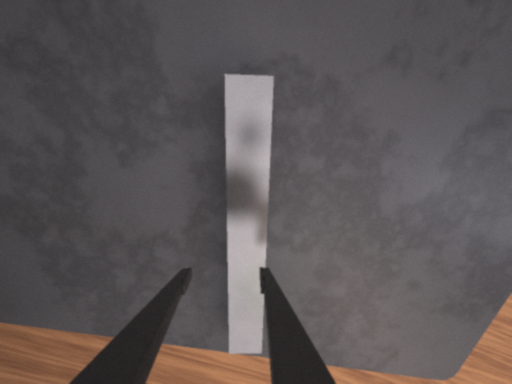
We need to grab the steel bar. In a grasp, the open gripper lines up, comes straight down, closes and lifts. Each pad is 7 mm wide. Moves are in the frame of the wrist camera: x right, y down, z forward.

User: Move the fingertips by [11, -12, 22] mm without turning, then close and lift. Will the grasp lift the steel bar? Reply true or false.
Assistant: true
